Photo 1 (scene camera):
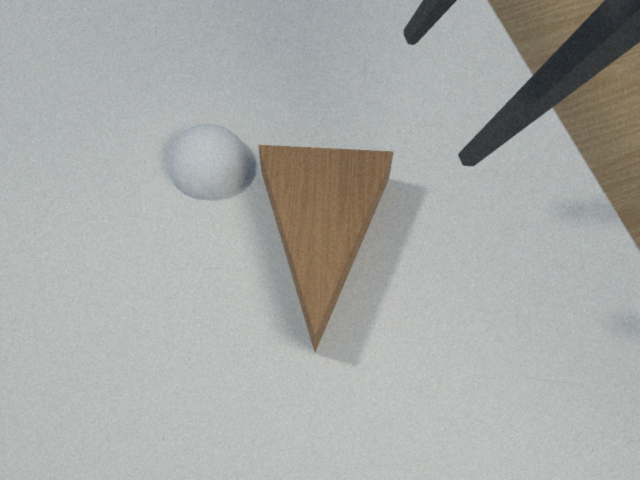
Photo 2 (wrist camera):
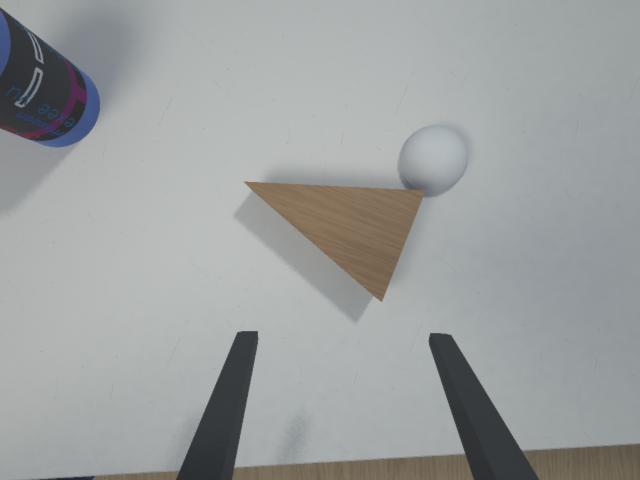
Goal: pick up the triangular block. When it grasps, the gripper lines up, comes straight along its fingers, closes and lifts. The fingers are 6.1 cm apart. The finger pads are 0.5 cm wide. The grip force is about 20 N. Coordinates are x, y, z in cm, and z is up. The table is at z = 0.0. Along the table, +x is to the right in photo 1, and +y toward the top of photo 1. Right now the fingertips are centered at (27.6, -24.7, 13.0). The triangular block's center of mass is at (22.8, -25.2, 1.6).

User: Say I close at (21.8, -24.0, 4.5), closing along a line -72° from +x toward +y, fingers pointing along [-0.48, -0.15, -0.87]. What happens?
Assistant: The fingers miss it, and close on air.
